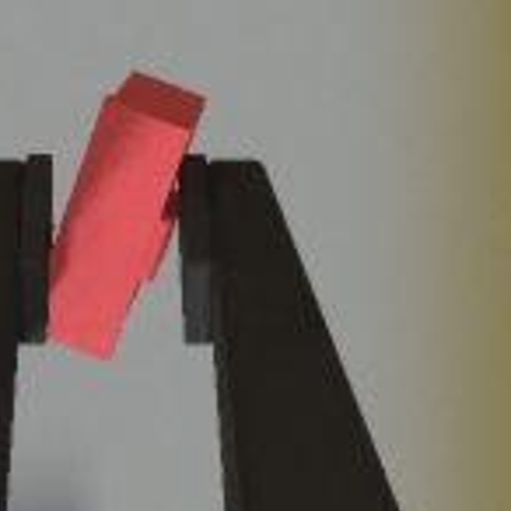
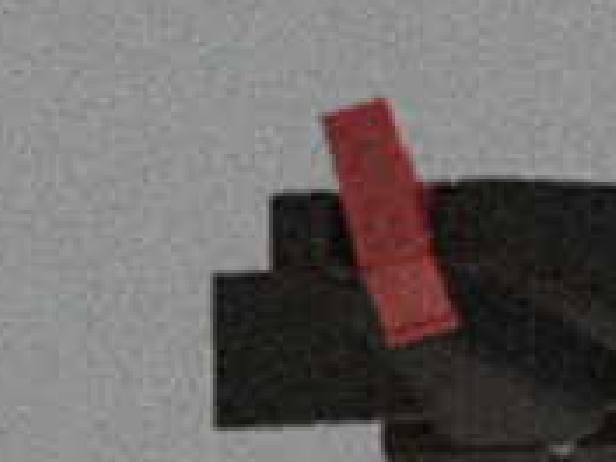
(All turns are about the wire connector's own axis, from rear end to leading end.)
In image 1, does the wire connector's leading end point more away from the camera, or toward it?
away
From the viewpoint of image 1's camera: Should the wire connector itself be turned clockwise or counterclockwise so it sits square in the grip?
counterclockwise
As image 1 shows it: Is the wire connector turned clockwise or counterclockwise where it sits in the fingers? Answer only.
clockwise
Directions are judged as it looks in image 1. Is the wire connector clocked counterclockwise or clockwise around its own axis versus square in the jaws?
clockwise
